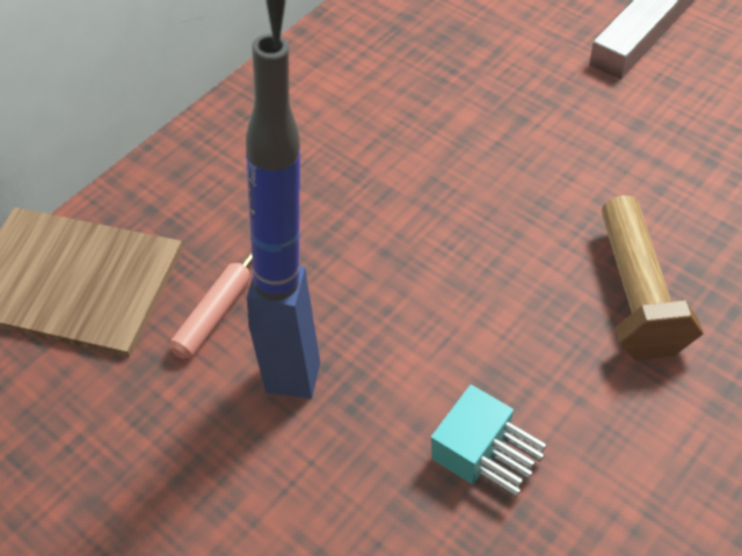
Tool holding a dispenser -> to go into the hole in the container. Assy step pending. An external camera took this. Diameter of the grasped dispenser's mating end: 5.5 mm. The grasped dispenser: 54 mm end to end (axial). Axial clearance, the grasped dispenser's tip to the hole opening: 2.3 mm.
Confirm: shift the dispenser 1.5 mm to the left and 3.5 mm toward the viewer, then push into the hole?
Not yet. That move goes the wrong way. Swing the dispenser's rear end 3.5° toward the viewer, pivoting on its leading end. Move the dispenser 1.5 mm to the left and 3.5 mm away from the viewer. Then guide it straight in.
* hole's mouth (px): [270, 45]
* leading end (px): [276, 47]
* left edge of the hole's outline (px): [257, 45]
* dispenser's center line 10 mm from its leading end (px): [276, 13]
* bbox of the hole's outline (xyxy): [257, 36, 283, 53]
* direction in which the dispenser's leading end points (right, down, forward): [-0.06, 0.62, 0.78]
